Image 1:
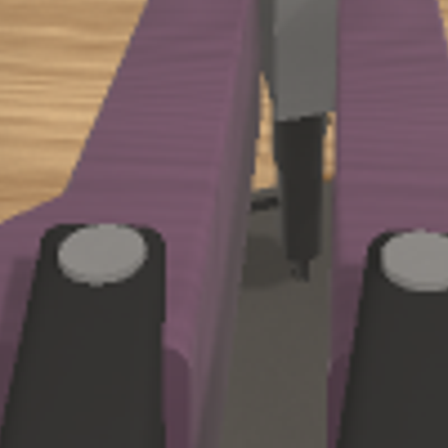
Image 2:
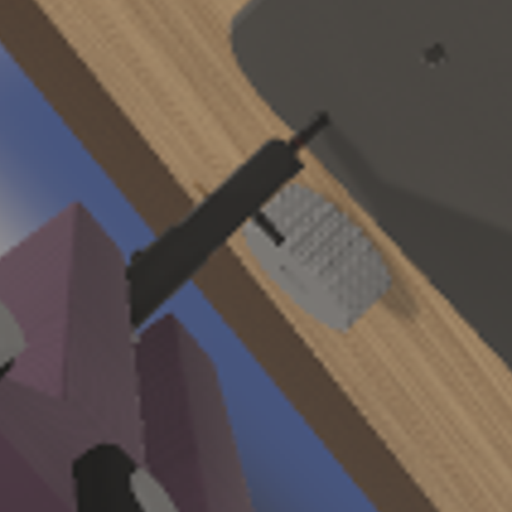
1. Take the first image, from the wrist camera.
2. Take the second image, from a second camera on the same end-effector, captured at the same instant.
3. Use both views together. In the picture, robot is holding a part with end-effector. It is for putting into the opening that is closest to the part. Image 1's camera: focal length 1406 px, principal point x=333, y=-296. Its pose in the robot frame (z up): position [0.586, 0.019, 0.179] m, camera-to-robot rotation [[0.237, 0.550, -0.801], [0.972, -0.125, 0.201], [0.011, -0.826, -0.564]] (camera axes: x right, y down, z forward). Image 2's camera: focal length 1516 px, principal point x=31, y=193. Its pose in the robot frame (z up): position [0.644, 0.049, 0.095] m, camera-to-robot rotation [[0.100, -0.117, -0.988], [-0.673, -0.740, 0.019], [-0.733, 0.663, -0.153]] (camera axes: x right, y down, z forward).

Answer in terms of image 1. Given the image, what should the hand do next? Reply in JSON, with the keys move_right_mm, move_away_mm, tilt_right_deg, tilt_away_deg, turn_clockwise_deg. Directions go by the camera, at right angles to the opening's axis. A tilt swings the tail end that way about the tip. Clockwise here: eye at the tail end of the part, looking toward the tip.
{"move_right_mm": -0.1, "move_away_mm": 0.1, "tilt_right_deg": 0, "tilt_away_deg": 0, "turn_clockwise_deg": 0}
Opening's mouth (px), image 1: x=298, y=264
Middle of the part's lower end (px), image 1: x=299, y=264
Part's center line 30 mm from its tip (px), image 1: x=298, y=75
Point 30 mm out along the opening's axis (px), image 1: x=297, y=74
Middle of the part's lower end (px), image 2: x=321, y=120
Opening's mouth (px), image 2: x=322, y=119
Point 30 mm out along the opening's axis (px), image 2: x=105, y=322
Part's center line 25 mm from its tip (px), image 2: x=141, y=288
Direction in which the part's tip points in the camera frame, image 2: [0.73, -0.66, 0.16]
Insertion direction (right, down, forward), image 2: [0.73, -0.66, 0.15]
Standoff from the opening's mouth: 0 mm
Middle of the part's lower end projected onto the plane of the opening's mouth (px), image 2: x=322, y=119
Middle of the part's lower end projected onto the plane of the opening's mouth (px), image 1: x=299, y=265

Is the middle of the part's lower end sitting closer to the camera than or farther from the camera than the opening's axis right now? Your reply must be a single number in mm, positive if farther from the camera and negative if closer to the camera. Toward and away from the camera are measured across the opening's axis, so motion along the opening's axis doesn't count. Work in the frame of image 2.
0
